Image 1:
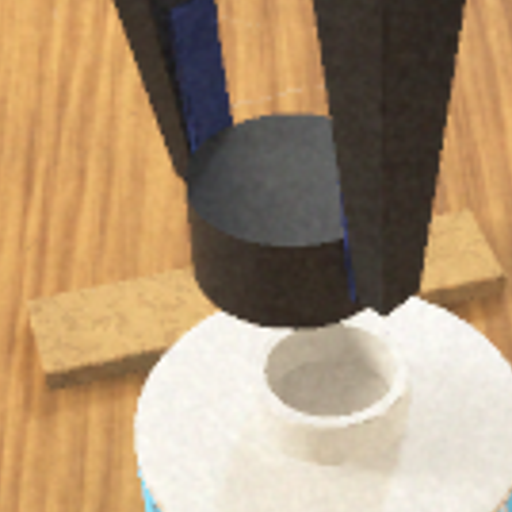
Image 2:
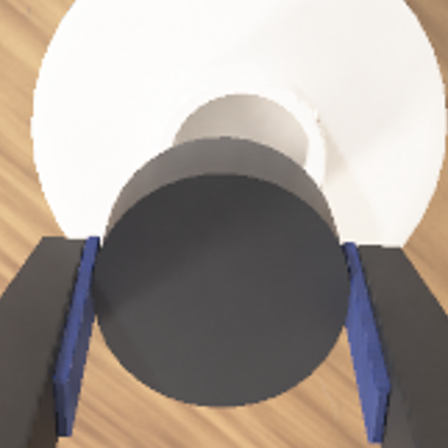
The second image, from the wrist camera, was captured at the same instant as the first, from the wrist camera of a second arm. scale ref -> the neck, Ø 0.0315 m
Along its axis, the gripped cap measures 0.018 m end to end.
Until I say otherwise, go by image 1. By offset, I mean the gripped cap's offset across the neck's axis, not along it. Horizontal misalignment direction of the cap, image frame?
left

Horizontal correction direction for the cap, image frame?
right

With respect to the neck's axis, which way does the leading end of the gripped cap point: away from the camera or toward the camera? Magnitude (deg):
Toward, 1°

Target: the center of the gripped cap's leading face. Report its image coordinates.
x=294, y=261

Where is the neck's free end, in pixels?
x=330, y=369

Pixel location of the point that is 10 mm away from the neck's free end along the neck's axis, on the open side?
x=329, y=330

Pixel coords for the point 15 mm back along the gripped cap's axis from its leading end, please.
x=292, y=191

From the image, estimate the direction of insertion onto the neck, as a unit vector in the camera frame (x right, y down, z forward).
[0.01, 0.60, 0.80]

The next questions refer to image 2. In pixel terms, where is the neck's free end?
x=240, y=163

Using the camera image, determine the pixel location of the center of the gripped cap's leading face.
x=220, y=248

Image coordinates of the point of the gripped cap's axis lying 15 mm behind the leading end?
x=221, y=287

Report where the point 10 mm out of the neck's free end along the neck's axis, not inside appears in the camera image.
x=242, y=182

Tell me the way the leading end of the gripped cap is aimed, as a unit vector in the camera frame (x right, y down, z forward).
[0.00, -0.41, 0.91]

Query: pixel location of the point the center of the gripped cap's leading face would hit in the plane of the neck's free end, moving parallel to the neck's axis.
x=220, y=189

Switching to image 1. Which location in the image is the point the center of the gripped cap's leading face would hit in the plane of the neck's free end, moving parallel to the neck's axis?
x=299, y=372

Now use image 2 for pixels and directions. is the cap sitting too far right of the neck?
no

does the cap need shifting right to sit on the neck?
yes
